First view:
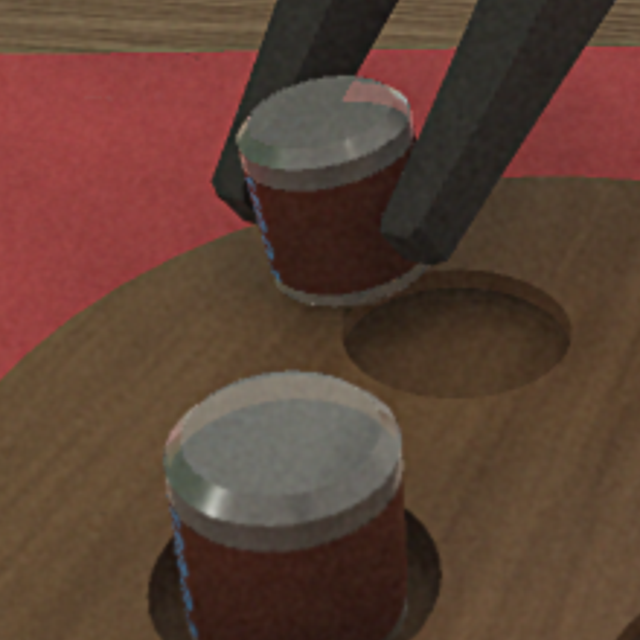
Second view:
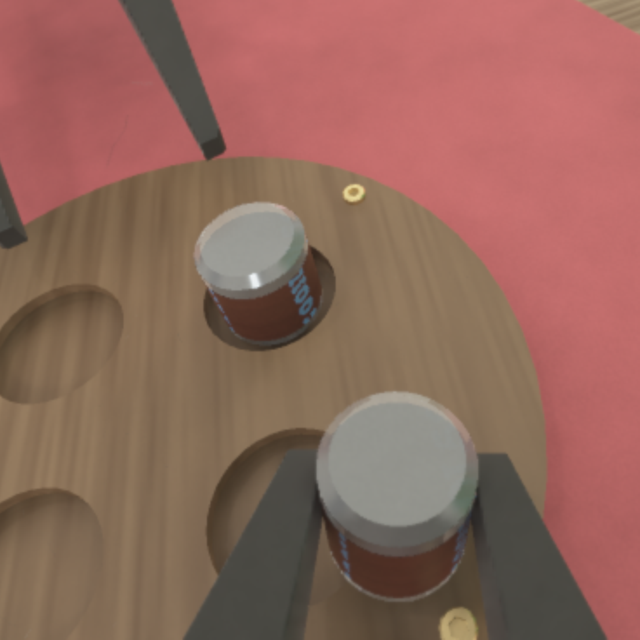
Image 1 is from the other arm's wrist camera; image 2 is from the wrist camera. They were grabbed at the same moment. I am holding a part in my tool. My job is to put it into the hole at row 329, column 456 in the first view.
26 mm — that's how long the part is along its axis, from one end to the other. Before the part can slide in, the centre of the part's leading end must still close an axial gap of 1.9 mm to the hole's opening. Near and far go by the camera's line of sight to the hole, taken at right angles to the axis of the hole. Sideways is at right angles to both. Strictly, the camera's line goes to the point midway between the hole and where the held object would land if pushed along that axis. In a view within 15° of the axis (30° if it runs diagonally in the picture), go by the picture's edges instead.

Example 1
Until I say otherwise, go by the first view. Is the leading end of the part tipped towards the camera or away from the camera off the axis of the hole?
Away
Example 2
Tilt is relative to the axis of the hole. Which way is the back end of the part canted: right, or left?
It's canted left.
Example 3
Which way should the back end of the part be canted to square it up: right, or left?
It should be canted right.
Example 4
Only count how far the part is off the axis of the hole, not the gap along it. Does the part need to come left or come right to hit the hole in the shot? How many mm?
Right, 14.0 mm
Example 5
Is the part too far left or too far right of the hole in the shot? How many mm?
Left, 14.0 mm
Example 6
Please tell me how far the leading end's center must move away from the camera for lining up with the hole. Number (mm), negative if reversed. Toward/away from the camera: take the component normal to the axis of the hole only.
-14.4
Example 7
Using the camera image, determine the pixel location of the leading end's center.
(357, 267)
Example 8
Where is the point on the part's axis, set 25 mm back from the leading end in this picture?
(322, 119)
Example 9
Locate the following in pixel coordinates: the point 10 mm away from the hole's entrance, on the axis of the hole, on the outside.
(456, 268)
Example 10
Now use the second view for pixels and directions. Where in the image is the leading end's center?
(396, 528)
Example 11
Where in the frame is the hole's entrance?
(291, 511)
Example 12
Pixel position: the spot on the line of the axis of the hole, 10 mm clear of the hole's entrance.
(279, 494)
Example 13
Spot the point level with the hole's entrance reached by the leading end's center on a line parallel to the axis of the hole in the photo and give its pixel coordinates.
(397, 531)
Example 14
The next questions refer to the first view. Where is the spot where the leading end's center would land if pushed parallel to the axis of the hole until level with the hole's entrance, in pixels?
(357, 278)
